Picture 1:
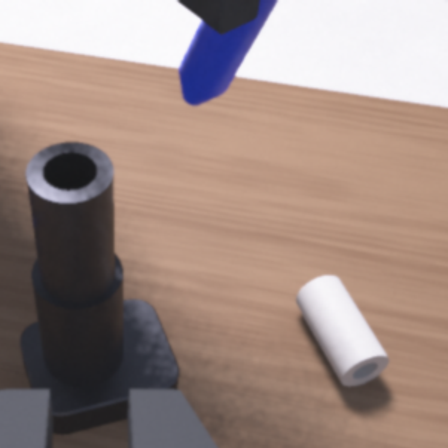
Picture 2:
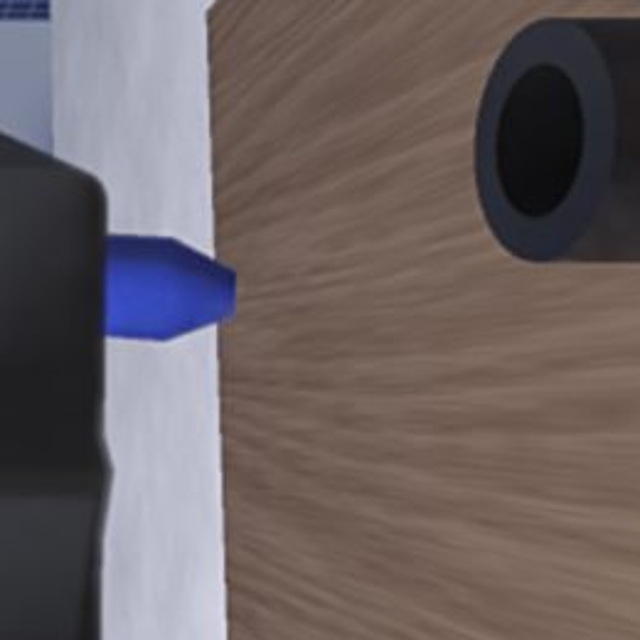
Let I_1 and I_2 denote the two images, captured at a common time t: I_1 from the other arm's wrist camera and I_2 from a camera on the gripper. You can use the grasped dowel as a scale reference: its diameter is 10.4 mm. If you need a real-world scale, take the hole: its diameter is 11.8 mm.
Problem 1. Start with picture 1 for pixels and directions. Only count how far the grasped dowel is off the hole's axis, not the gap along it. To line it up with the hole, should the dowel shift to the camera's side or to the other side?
the camera's side
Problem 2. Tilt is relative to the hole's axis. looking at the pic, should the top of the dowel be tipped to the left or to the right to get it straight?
left
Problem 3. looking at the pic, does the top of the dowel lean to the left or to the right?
right
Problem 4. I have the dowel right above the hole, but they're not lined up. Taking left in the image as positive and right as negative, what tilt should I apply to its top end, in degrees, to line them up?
16°
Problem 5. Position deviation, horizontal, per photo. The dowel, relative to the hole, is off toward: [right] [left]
Right
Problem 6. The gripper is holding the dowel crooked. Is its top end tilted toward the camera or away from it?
toward
